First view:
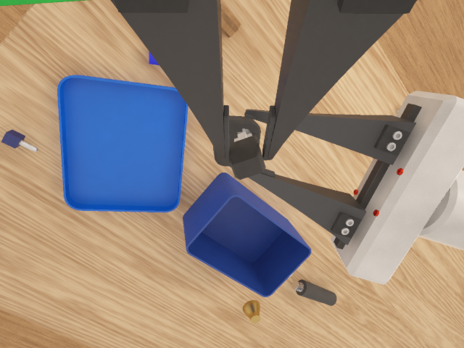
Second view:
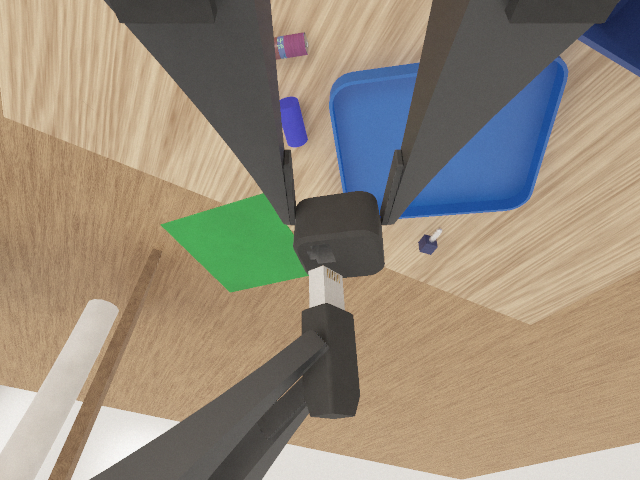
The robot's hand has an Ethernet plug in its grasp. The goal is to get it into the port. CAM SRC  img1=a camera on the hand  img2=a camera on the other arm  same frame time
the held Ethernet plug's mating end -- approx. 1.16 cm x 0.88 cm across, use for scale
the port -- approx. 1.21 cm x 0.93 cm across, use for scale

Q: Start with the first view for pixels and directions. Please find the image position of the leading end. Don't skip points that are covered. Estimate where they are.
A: (244, 140)
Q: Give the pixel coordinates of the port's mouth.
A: (245, 137)
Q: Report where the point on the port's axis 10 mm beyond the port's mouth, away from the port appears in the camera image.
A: (248, 141)
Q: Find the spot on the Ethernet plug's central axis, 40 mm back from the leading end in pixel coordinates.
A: (247, 162)
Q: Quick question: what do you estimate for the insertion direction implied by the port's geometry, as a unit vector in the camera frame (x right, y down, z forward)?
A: [-0.11, -0.36, 0.93]
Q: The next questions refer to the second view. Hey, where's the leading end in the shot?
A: (325, 272)
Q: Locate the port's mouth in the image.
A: (323, 254)
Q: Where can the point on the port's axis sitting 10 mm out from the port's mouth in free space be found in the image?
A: (322, 277)
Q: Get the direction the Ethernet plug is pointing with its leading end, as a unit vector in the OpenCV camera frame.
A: [-0.04, -0.86, 0.50]
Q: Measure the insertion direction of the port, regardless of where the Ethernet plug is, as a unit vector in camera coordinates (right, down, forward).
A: [0.03, -0.81, 0.58]
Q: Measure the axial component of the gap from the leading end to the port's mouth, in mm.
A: 7 mm
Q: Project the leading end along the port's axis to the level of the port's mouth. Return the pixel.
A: (326, 257)
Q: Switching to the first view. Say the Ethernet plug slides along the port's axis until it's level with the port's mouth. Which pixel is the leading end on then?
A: (242, 138)
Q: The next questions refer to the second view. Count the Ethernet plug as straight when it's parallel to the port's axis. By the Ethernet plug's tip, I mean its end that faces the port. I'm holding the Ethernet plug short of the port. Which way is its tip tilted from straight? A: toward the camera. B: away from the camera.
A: A
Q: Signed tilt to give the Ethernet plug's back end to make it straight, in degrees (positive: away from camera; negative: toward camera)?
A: -5.5°
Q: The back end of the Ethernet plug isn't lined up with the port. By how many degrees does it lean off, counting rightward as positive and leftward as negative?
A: +3.8°
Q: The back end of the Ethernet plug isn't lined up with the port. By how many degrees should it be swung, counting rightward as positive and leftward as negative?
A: -3.8°
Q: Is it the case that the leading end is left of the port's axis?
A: no
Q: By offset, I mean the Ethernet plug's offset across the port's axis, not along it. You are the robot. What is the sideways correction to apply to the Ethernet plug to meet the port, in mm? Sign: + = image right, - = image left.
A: -1 mm
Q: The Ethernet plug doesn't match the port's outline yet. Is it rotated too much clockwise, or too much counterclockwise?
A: It's rotated too much counterclockwise.
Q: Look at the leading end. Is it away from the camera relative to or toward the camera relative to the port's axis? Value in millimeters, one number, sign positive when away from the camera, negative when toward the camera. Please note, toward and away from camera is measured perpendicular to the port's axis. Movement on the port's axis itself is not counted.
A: 2
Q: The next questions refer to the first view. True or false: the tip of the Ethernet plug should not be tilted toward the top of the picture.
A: True
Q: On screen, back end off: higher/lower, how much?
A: Lower, 1.9°
